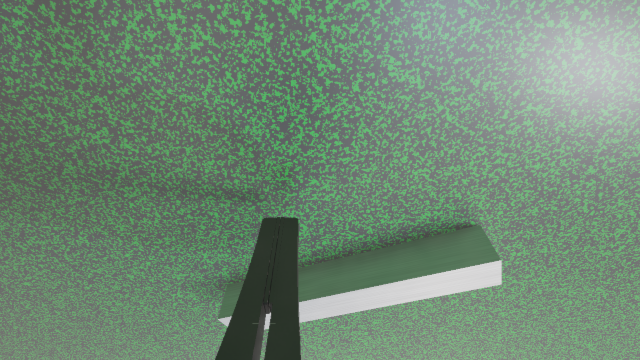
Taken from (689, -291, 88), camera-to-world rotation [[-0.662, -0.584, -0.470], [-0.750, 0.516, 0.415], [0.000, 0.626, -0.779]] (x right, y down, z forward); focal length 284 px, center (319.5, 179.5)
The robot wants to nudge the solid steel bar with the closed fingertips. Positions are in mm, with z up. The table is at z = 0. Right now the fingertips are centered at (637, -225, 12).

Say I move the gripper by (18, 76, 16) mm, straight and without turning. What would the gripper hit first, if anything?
Nothing
